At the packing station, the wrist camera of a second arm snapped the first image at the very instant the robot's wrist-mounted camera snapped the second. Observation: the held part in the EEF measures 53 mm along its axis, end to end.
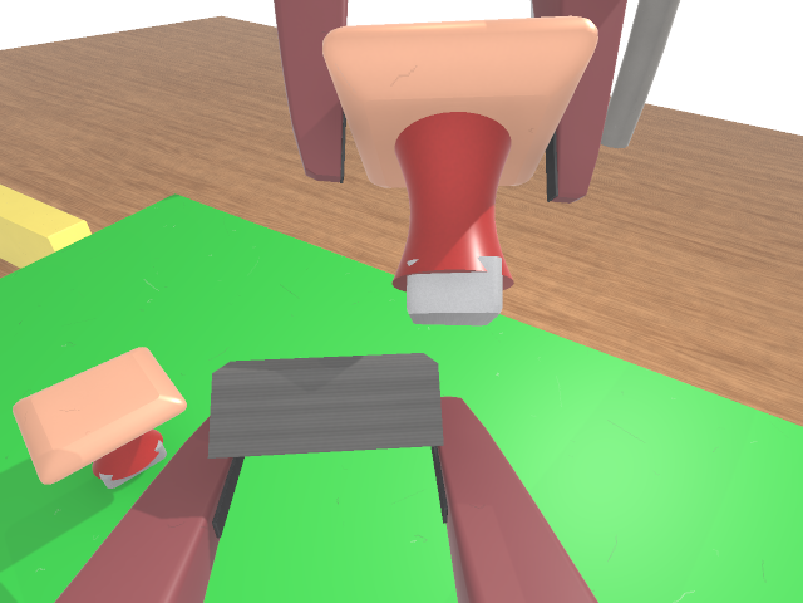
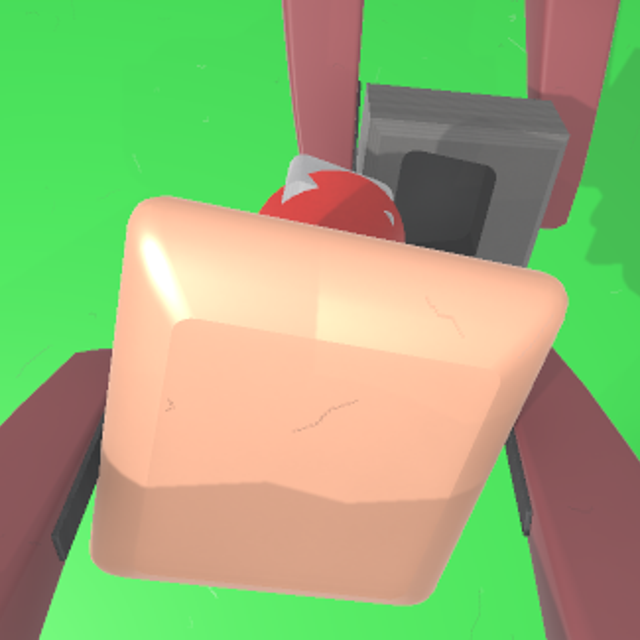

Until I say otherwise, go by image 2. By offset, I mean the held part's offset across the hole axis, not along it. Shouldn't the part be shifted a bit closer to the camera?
No

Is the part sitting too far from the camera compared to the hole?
No

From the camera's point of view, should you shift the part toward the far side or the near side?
The far side

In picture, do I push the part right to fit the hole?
Yes

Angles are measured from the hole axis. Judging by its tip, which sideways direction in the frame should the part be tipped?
Left

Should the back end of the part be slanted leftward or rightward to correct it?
It should be slanted rightward.

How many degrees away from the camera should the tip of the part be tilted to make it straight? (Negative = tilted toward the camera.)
-6°

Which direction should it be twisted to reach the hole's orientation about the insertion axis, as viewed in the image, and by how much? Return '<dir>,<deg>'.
counterclockwise,7
